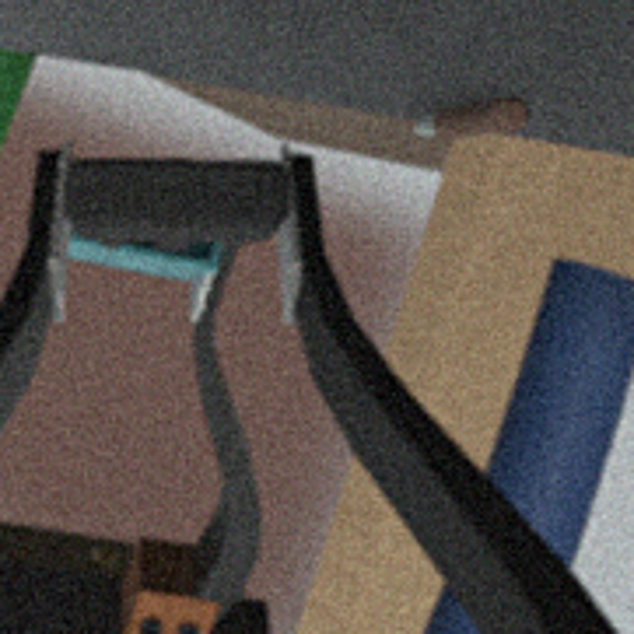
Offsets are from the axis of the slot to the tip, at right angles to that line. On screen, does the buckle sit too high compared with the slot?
No

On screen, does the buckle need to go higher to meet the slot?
Yes

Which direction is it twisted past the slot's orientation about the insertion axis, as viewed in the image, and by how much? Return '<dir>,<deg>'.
counterclockwise,9

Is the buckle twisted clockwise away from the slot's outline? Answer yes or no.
No

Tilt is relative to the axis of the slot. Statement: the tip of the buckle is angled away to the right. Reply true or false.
true

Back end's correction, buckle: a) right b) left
a
